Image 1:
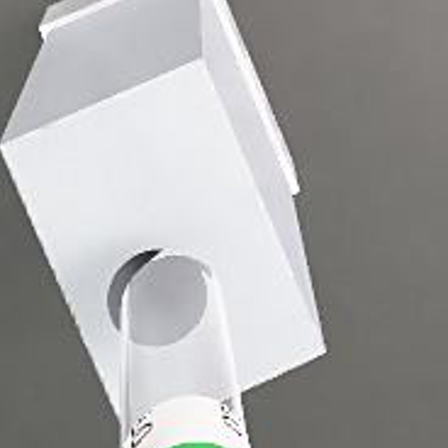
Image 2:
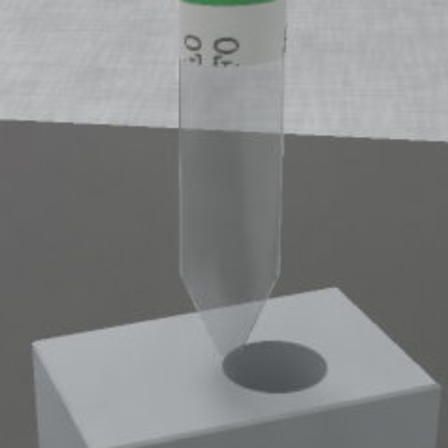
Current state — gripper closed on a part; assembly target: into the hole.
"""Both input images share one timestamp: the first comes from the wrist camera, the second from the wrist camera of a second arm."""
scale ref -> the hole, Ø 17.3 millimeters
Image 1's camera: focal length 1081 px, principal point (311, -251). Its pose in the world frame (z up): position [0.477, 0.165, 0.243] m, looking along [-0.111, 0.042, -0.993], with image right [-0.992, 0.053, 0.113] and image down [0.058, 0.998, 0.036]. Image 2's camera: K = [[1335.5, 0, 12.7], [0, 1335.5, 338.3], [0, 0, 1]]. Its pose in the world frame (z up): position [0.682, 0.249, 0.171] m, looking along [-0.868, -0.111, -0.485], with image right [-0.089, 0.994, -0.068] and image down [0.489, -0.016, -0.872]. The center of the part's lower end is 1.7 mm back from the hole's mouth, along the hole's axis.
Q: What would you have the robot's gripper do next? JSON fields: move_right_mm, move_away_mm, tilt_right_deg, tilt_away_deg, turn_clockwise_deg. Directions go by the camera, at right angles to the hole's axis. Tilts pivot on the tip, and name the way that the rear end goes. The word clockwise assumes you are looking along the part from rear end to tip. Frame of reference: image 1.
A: {"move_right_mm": -1.5, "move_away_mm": 7.6, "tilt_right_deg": -4, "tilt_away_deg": 0, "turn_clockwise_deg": 0}
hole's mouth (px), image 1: (157, 298)
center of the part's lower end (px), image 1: (168, 259)
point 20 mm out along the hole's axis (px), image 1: (154, 367)
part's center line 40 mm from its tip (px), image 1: (181, 406)
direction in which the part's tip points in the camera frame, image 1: [-0.17, -0.03, 0.98]
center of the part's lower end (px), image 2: (228, 351)
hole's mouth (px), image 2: (274, 366)
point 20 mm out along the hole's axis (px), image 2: (277, 257)
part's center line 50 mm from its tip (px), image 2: (231, 56)
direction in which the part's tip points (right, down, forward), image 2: [0.06, 0.90, 0.43]
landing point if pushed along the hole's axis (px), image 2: (228, 359)
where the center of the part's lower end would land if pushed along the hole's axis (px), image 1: (168, 254)
